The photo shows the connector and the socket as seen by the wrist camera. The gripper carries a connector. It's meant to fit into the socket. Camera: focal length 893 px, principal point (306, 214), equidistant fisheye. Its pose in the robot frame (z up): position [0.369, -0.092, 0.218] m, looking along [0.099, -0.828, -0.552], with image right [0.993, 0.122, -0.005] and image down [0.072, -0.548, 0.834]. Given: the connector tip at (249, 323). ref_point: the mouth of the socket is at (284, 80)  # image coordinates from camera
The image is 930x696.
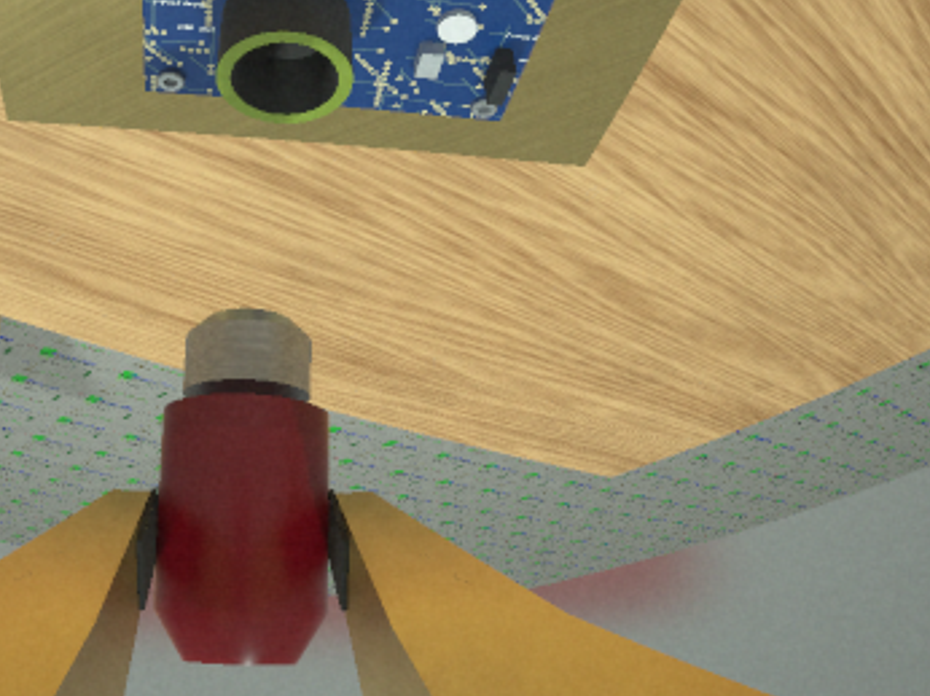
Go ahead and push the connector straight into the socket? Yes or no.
No. Swing the connector's back end 7° towards the camera, pivoting on its tip. Shift the connector 4.2 mm right and 3.3 mm towards the camera. Then push it straight in.

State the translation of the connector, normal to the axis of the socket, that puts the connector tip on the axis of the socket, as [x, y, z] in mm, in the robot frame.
[4.0, 3.5, 0.0]

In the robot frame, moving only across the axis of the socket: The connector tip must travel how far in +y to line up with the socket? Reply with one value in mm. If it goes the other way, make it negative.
3.5

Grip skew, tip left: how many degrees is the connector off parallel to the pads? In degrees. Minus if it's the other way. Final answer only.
-1

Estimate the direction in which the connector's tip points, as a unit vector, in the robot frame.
[-0.01, 0.12, -0.99]
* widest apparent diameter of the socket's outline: 108 px
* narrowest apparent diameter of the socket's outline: 72 px
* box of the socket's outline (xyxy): [230, 42, 338, 114]
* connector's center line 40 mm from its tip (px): (240, 596)
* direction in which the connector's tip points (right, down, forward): [0.01, -0.89, 0.45]
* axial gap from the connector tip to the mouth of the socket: 45.4 mm
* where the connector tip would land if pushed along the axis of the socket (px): (259, 91)
